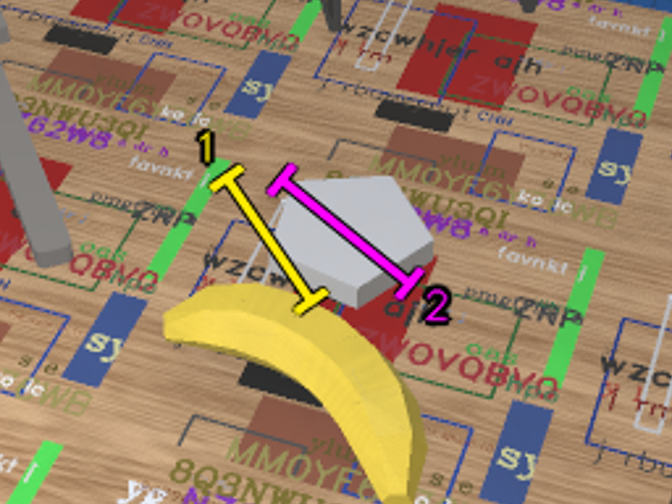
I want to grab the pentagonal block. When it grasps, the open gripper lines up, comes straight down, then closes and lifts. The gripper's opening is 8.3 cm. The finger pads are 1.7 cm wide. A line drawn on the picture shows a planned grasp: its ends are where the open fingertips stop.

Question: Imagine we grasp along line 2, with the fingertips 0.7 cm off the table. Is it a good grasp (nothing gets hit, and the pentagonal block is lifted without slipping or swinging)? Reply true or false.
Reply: true
